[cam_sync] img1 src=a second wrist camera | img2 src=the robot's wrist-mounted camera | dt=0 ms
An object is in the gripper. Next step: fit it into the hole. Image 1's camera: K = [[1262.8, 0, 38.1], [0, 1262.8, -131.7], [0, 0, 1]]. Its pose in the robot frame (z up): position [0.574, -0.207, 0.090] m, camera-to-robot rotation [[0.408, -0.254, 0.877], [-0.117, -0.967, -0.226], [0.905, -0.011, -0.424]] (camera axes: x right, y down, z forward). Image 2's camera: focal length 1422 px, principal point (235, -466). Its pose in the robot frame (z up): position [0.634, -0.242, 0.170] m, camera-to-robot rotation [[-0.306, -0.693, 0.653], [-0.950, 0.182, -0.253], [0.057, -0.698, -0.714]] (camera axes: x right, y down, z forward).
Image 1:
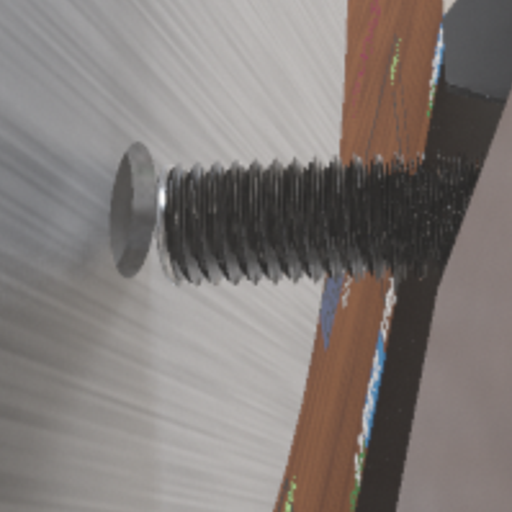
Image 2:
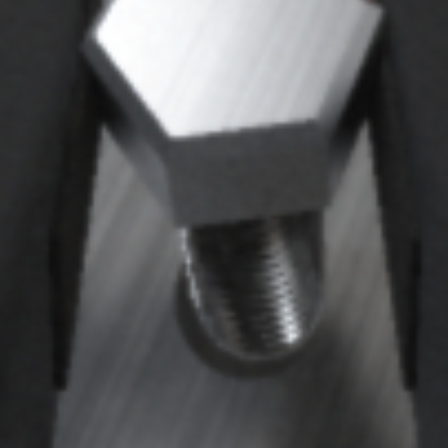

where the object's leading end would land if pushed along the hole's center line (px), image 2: (257, 305)
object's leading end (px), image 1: (168, 224)
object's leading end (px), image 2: (260, 292)
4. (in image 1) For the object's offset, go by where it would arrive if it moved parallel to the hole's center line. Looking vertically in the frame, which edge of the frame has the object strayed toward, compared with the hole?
The bottom edge
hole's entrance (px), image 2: (247, 298)
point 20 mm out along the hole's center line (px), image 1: (377, 236)
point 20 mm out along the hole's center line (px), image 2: (266, 205)
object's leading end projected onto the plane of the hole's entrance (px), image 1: (132, 220)
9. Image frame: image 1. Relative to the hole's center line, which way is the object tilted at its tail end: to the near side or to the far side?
far side
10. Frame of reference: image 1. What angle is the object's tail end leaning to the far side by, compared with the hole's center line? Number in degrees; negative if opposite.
5.4
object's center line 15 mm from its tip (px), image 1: (353, 217)
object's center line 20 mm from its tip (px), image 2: (246, 158)
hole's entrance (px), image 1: (134, 209)
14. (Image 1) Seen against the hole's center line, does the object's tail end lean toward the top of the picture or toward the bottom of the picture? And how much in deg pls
up, 8.0°
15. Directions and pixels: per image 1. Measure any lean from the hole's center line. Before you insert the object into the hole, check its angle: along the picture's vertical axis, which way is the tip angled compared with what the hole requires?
Down
